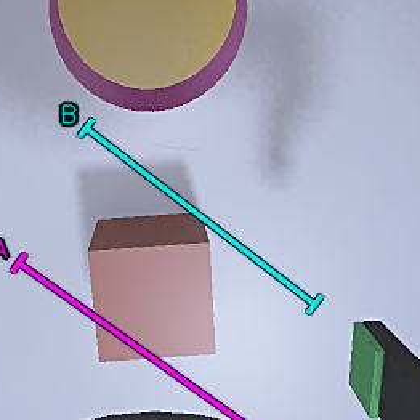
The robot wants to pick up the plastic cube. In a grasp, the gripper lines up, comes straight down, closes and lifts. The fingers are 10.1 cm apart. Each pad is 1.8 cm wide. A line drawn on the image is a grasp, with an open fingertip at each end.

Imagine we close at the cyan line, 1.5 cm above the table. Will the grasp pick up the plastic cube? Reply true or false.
false
